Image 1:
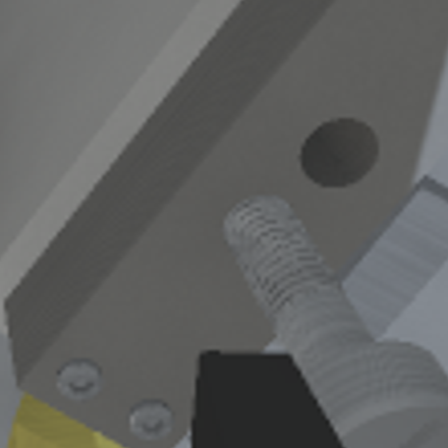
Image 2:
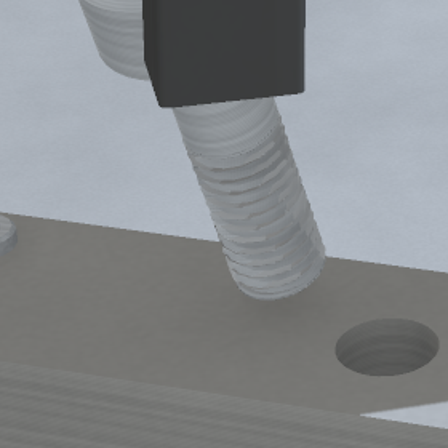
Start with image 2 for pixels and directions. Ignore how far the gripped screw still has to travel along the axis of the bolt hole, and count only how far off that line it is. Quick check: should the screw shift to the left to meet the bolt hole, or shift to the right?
It should shift to the right.
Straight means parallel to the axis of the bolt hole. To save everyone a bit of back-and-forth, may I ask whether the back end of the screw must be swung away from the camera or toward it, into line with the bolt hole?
Away
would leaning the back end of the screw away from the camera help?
yes
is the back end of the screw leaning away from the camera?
no
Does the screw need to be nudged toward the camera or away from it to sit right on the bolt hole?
Toward it
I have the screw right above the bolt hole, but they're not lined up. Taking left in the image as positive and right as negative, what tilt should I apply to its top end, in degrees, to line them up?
-11°
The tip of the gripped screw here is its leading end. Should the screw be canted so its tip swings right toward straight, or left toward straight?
Left
